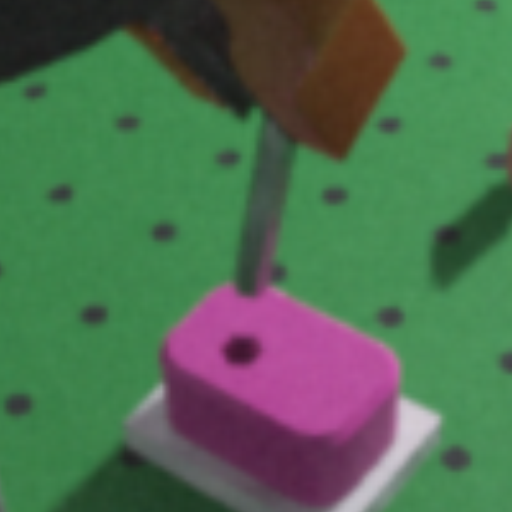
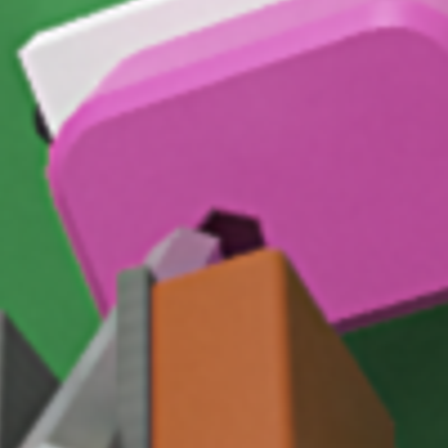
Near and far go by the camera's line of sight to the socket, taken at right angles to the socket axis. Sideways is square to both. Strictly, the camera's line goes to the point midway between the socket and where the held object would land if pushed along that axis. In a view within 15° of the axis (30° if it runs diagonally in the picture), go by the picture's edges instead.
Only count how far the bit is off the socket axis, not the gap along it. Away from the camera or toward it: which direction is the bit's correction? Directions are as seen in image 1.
Toward the camera.
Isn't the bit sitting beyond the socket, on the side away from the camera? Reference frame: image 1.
Yes
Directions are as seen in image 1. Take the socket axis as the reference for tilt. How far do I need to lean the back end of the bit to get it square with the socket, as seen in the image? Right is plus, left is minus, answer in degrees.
-10.1°
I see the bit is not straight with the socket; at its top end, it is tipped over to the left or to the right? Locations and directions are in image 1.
It is tipped to the right.
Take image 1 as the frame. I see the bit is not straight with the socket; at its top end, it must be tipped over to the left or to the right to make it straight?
It must be tipped to the left.
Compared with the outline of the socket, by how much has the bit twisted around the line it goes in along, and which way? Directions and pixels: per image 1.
Clockwise, 9.9°.
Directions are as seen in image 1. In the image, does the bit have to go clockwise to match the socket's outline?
No.
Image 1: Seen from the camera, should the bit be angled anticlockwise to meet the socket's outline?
Yes
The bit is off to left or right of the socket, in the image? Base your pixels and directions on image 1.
Right
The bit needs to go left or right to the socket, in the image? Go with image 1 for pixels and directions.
Left
